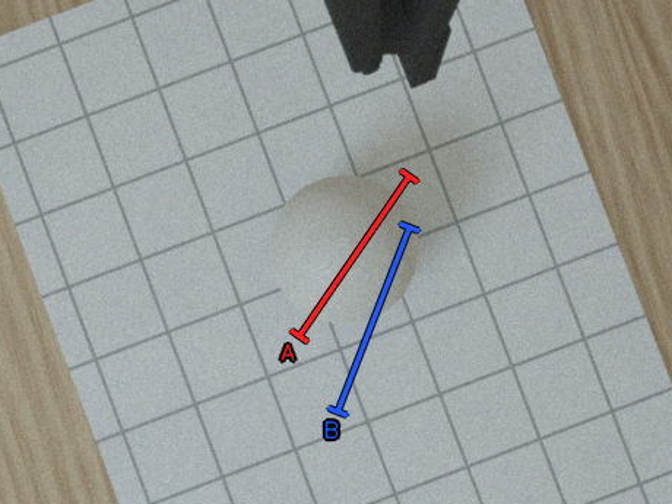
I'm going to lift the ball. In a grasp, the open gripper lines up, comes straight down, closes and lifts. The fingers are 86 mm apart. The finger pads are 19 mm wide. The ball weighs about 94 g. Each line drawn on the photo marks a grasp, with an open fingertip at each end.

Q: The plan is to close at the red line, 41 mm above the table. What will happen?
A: It's held firmly, and lifts cleanly.
